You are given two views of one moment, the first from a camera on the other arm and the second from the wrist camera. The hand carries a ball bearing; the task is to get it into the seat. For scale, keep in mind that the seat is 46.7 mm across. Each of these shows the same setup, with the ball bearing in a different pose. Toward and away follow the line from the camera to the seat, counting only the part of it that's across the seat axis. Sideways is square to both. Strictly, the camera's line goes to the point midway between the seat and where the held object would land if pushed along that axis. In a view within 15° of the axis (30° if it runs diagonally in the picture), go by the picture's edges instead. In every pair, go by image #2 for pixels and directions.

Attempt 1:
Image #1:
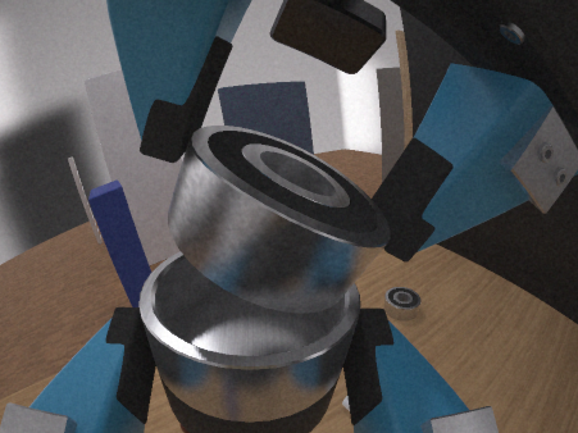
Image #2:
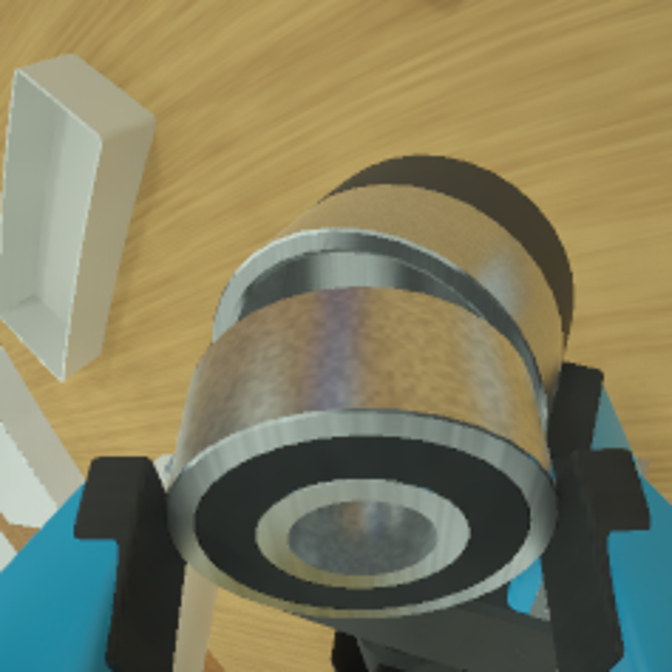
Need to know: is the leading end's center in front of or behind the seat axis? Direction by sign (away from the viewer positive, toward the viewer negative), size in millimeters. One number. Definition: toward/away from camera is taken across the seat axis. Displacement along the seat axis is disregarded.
-5.2

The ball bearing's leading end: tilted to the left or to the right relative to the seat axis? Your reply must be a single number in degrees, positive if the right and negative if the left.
-24

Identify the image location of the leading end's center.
(360, 425)

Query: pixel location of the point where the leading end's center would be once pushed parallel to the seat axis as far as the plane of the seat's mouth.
(387, 381)

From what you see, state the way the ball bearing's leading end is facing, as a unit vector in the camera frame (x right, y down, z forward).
[-0.02, -0.77, 0.64]

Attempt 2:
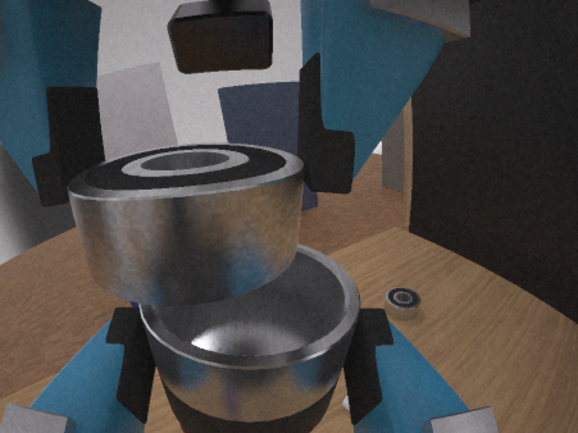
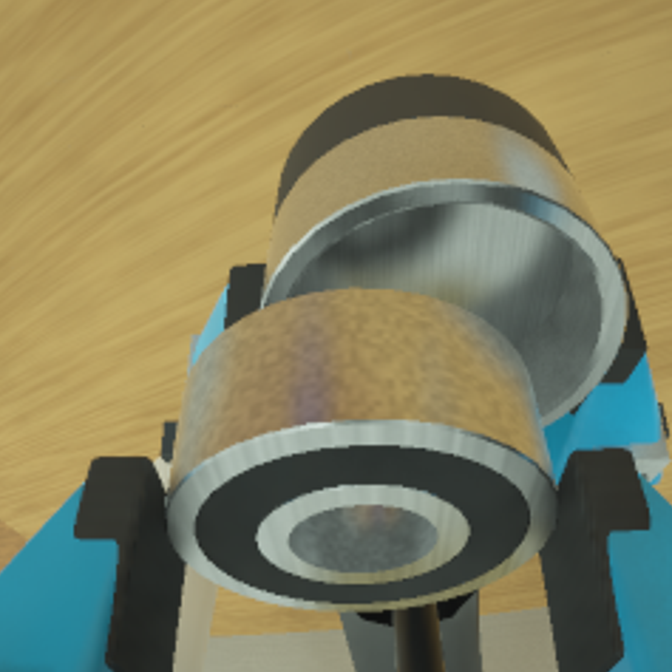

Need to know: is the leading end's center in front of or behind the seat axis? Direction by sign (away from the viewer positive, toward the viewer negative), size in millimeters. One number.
0.5

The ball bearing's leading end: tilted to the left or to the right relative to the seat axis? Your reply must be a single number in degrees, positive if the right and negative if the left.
-1

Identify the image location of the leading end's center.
(358, 421)

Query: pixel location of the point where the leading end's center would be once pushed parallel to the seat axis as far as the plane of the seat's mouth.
(356, 355)

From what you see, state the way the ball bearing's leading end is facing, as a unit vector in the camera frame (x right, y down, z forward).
[-0.04, -0.80, 0.60]

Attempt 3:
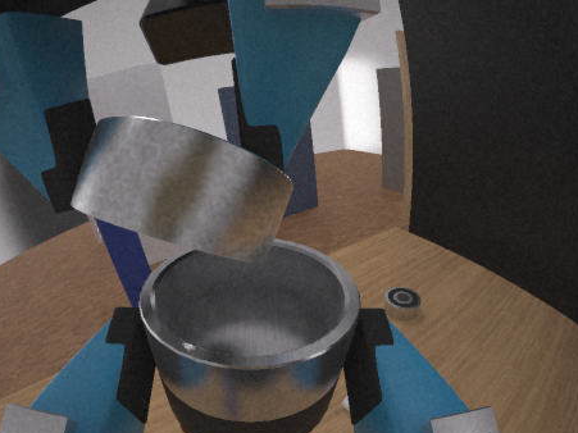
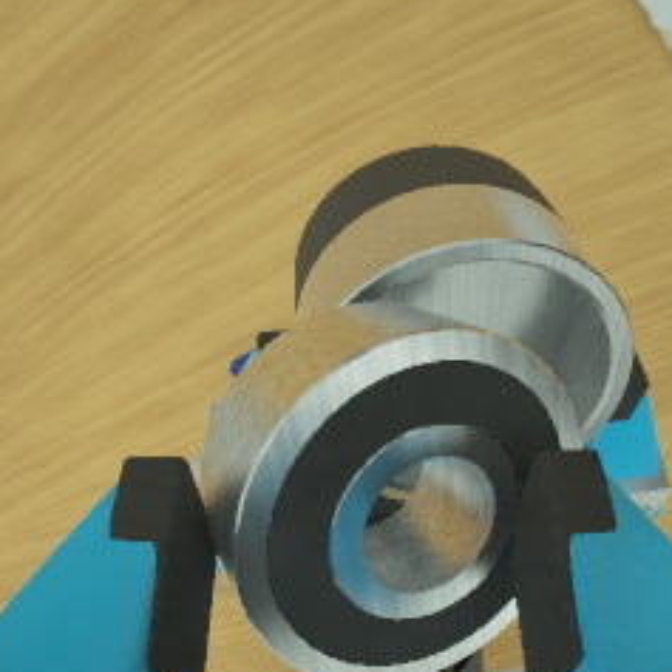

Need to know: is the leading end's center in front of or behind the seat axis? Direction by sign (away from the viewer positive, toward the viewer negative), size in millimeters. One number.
-4.4

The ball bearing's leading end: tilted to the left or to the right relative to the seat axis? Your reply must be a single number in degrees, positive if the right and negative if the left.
-24

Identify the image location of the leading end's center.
(367, 470)

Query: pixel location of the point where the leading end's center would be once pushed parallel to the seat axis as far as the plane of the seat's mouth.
(357, 401)

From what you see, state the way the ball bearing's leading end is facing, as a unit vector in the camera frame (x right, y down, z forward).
[-0.42, -0.32, 0.85]

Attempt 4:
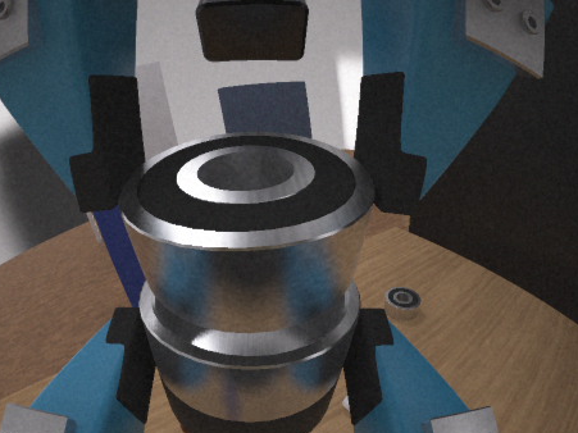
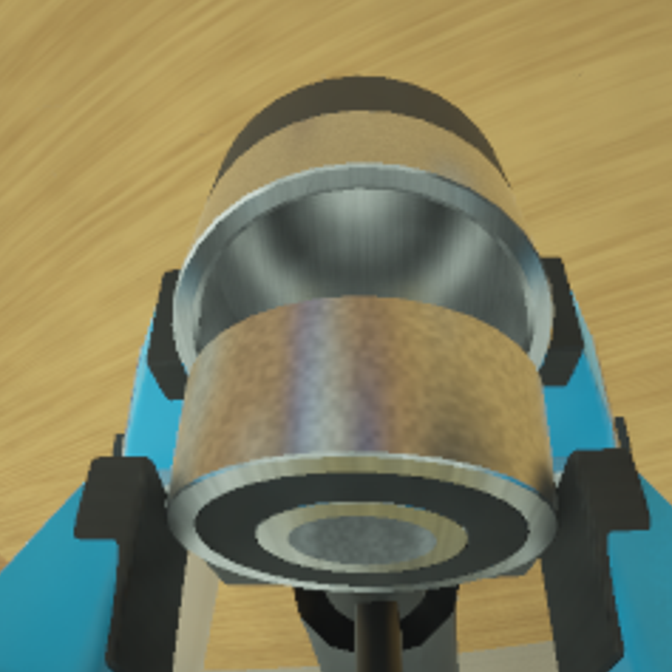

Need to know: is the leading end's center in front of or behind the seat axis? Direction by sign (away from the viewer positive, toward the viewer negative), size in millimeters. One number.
2.3

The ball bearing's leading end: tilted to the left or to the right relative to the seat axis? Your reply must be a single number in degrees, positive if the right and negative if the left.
2

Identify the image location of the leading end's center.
(364, 412)

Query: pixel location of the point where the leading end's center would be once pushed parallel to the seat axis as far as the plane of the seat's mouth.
(363, 354)

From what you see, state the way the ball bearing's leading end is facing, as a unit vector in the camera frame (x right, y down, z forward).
[0.02, -0.87, 0.49]

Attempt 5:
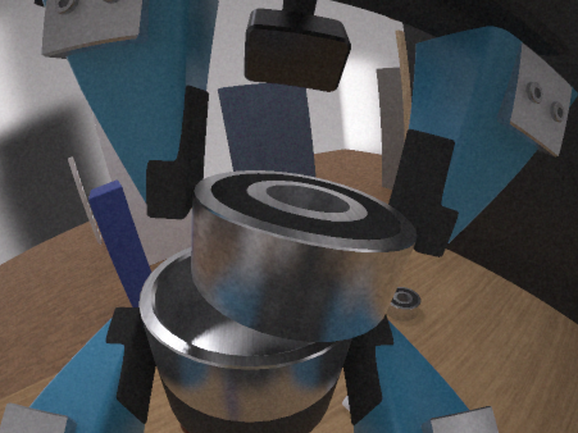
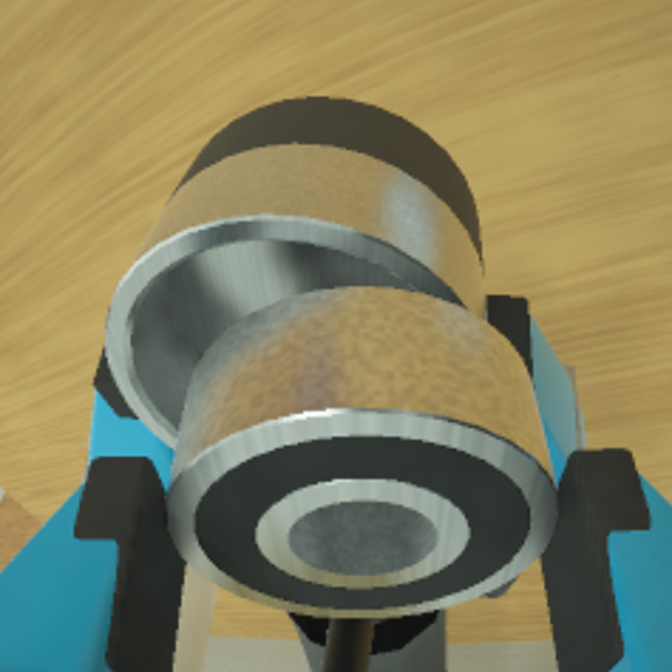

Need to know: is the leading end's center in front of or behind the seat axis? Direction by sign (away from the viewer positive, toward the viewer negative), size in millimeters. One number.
0.1

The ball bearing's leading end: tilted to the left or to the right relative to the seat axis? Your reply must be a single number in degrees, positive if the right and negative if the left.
-6

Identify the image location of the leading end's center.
(360, 425)

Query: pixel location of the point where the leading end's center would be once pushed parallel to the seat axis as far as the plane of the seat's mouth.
(363, 399)

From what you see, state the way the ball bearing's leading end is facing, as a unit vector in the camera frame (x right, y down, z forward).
[-0.02, -0.77, 0.64]

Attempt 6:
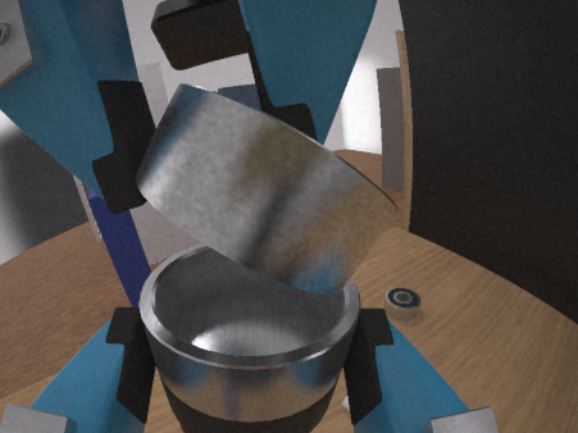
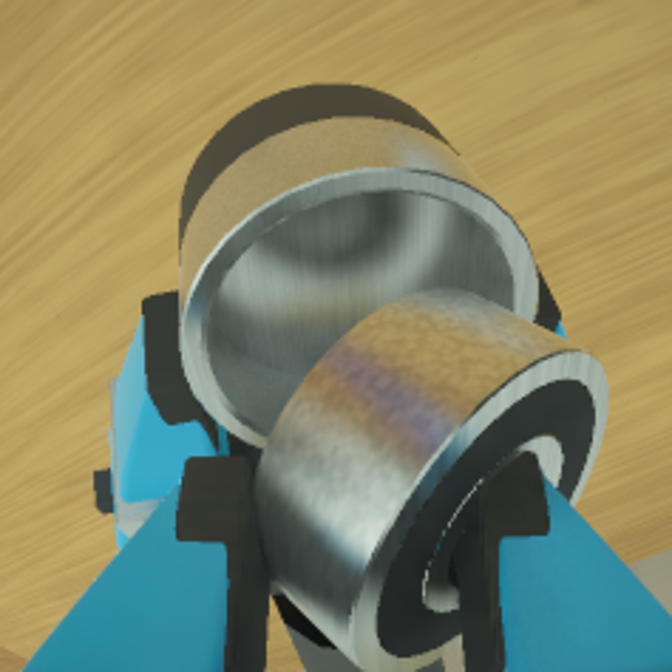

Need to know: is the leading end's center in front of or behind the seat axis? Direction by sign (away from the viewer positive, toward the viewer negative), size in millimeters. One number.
4.4

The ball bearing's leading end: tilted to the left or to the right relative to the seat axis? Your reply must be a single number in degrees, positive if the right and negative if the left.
-29

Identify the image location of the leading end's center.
(396, 453)

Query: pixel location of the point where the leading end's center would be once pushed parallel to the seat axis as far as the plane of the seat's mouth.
(365, 363)

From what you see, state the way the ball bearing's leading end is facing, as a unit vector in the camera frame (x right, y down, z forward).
[-0.66, -0.48, 0.58]
